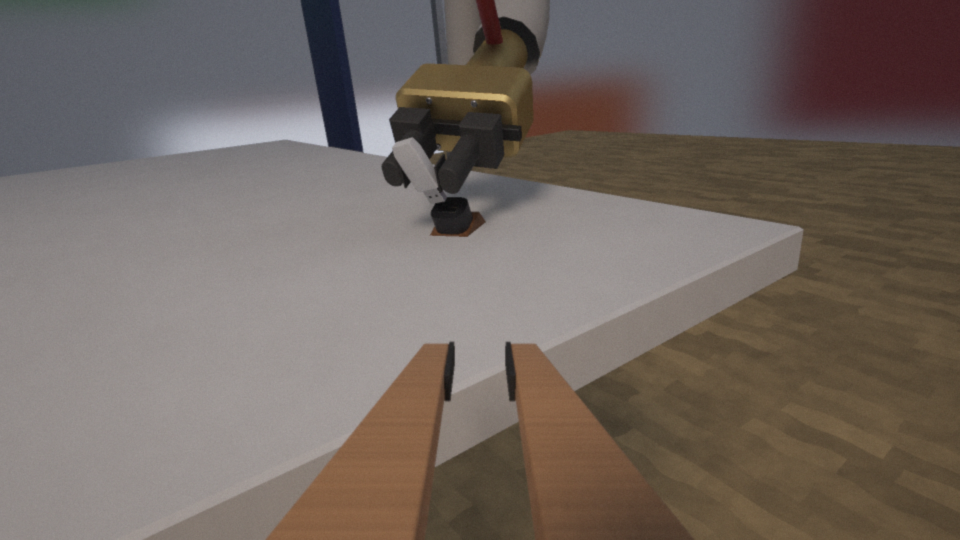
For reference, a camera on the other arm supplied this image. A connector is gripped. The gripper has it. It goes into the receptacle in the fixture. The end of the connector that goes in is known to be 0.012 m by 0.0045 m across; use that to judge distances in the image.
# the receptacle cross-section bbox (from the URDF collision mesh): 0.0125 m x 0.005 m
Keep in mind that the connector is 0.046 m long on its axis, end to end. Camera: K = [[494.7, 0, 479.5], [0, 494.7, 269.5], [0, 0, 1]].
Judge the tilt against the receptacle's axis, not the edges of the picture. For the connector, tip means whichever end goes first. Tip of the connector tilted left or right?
Right
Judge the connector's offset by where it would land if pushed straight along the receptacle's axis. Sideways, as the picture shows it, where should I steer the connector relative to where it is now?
Further right
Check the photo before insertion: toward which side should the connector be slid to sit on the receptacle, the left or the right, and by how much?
The right, 4 mm
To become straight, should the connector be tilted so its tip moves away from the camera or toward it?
It should be tilted so its tip moves away from the camera.
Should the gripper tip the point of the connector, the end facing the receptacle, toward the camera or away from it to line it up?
Away from it
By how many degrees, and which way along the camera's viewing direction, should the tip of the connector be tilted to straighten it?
7.0° away from the camera
